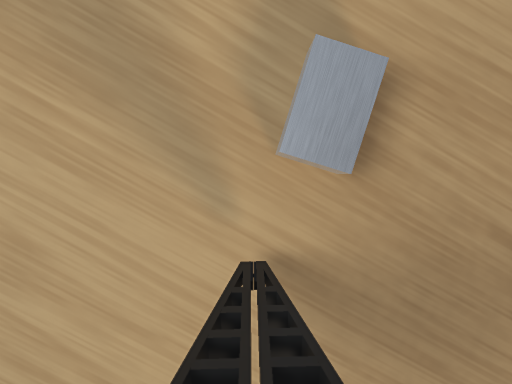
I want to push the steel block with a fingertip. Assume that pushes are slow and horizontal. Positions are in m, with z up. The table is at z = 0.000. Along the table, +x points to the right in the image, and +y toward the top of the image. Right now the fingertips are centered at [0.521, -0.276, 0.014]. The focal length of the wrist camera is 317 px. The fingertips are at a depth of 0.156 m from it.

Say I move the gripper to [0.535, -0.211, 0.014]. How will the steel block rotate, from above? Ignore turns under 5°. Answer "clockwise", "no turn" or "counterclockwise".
clockwise
